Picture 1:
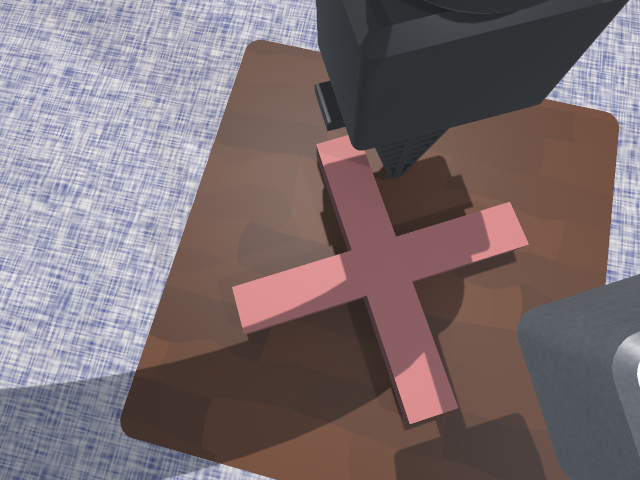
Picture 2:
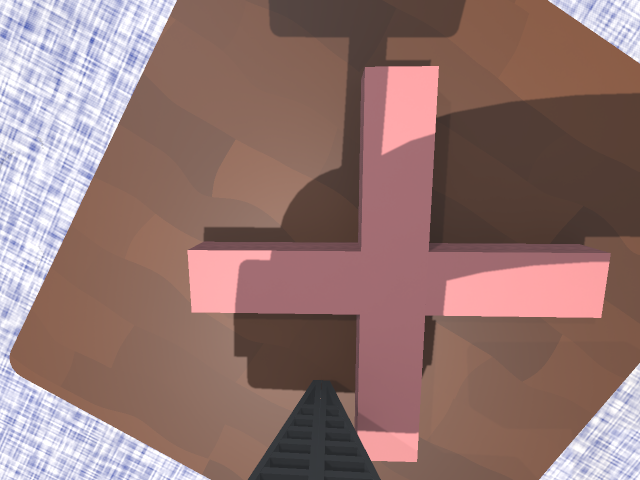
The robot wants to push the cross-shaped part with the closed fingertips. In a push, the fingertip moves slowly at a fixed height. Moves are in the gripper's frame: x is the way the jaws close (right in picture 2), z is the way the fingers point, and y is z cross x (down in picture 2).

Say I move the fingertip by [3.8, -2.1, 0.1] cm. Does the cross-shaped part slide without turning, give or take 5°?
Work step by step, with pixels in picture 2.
The push goes from [321, 392] to [407, 353].
In picture 2, it goes mostly right.
The center of mass is at [390, 277].
The push's line passes below the center of mass.
Pushing right, below the center of mass, turns it counterclockwise.
Answer: No
